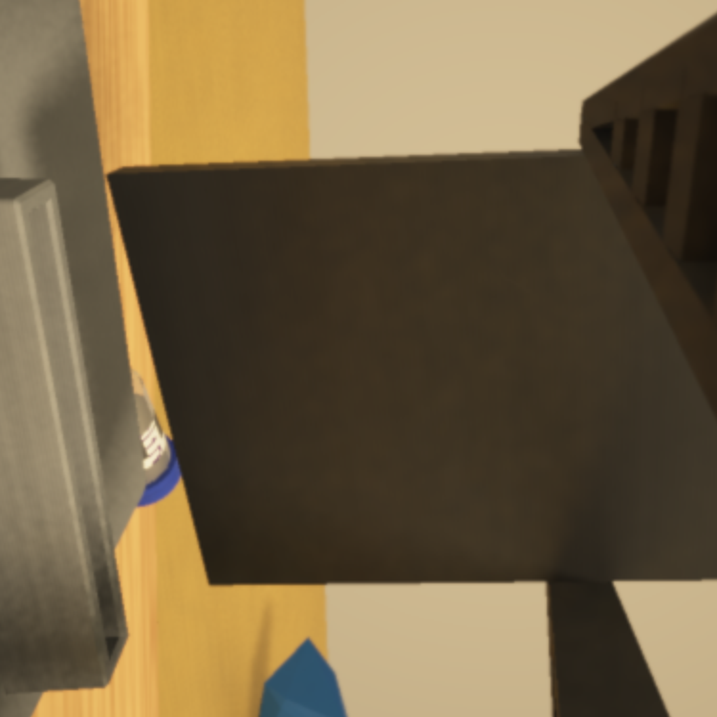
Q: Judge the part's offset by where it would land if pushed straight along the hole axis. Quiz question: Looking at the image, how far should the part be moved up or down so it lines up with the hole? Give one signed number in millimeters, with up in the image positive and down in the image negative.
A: -7 mm

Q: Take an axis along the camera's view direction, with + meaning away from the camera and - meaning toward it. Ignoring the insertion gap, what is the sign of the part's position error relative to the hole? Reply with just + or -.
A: +

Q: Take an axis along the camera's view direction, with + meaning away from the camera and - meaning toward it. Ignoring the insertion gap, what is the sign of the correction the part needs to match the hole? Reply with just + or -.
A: -

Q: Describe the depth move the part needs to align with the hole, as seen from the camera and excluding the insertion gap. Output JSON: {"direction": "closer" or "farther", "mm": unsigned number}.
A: {"direction": "closer", "mm": 7}

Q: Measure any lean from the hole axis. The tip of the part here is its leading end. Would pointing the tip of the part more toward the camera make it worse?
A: No

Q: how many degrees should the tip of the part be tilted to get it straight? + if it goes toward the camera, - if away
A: +11.3°
